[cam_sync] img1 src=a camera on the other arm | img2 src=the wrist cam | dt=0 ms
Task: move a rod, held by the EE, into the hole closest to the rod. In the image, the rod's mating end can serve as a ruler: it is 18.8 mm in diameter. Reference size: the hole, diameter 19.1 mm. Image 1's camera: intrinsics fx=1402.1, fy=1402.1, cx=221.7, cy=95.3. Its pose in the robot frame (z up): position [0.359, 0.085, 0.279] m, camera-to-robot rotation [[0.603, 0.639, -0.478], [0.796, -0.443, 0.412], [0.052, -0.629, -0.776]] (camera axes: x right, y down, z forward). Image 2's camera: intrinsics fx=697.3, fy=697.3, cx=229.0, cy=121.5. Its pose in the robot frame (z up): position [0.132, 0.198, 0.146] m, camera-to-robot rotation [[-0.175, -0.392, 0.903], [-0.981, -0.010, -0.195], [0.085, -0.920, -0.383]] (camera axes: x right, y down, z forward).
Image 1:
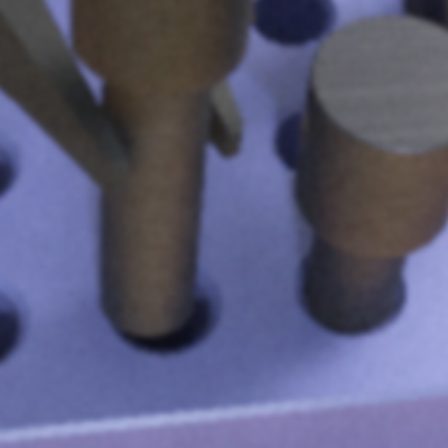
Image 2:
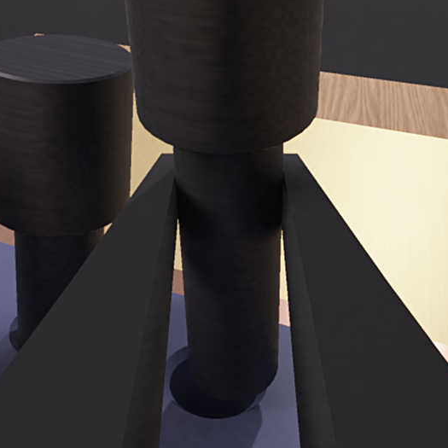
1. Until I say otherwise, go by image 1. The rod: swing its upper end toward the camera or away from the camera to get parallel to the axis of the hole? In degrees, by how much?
11 deg toward
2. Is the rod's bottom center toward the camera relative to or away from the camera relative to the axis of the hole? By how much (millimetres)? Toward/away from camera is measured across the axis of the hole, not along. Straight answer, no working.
2 mm toward
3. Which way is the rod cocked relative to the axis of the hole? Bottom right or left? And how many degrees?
1 deg left
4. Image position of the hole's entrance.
(164, 304)
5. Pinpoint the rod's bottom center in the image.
(146, 302)
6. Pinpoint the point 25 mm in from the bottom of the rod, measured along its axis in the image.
(150, 210)
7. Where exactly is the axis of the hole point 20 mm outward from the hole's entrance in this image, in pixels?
(166, 249)
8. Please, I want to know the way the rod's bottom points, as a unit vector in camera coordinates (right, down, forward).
[-0.07, 0.77, 0.64]
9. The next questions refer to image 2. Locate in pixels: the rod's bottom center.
(233, 365)
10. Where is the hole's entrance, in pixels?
(214, 377)
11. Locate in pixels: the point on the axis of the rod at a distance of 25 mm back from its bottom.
(231, 280)
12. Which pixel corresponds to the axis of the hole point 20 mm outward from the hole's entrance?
(221, 301)
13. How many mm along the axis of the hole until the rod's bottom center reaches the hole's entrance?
4 mm
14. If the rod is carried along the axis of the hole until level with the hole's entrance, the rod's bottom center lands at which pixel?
(232, 379)
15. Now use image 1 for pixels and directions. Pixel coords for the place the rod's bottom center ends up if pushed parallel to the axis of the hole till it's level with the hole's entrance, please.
(146, 311)
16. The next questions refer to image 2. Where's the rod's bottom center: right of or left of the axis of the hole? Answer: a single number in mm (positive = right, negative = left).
+4
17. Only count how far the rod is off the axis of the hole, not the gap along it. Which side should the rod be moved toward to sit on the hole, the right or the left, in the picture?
left
